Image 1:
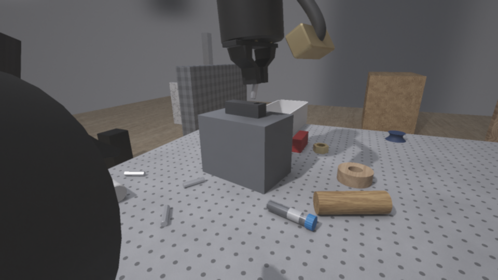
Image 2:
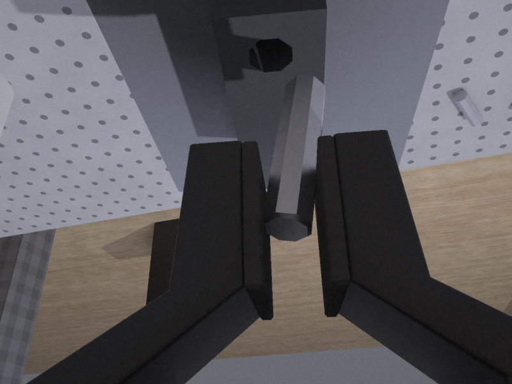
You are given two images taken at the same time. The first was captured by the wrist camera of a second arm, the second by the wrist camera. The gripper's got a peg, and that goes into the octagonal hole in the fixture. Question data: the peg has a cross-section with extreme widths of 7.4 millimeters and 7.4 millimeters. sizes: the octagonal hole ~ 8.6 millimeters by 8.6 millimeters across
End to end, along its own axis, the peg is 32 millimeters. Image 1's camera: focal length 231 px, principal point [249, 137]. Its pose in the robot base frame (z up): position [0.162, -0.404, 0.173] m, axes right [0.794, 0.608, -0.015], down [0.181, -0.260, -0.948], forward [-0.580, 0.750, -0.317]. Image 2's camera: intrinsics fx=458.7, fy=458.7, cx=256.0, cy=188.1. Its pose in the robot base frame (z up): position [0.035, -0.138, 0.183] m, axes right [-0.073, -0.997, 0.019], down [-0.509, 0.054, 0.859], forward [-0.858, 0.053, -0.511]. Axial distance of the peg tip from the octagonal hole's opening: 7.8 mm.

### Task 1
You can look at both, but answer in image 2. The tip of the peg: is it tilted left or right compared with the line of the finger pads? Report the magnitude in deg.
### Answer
9° right
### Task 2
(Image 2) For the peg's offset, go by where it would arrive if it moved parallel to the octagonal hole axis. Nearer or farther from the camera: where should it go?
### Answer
nearer
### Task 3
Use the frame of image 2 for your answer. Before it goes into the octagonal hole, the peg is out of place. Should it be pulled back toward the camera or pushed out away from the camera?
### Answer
Pulled back
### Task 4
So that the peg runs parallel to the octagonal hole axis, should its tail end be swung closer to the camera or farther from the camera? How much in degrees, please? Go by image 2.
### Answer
7° farther
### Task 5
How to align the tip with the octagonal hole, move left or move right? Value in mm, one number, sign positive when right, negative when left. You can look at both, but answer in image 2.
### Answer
-6.3
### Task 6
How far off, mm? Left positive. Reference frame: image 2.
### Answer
-6.3 mm
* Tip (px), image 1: [252, 98]
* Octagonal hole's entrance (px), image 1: [256, 103]
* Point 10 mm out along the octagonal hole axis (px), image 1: [256, 96]
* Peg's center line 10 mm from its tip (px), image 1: [254, 91]
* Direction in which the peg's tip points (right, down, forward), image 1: [-0.18, 0.95, 0.25]
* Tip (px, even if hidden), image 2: [305, 89]
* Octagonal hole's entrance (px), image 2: [270, 56]
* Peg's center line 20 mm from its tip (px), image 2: [294, 169]
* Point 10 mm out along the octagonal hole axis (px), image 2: [272, 94]
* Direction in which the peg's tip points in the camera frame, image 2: [0.15, -0.79, 0.59]
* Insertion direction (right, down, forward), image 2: [-0.02, -0.86, 0.51]
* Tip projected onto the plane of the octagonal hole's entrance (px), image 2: [302, 60]
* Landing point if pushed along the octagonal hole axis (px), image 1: [253, 104]
